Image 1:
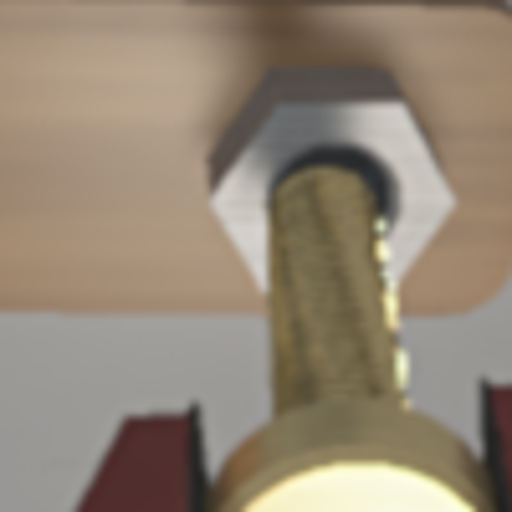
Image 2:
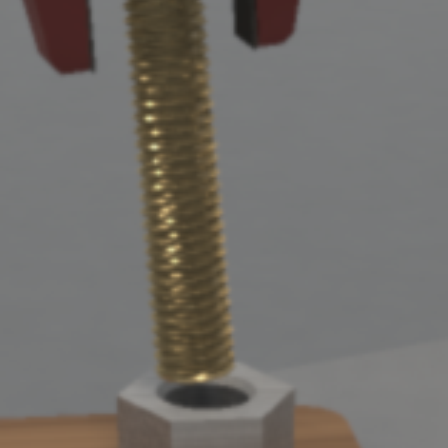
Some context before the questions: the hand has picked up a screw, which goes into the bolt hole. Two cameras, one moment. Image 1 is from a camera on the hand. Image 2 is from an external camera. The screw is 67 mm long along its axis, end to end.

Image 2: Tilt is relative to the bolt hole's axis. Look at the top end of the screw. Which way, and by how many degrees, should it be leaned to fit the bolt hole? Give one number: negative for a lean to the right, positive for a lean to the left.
-4.8°
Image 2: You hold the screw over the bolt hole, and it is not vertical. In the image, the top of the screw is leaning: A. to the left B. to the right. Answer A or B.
A
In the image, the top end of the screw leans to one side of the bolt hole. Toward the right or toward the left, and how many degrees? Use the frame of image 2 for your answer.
Toward the left, 4.8°
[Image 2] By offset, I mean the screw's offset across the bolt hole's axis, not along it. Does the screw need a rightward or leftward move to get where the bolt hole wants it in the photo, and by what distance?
Rightward, 1.6 mm
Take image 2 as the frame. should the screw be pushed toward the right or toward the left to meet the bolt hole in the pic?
toward the right
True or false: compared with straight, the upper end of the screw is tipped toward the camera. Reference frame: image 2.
False
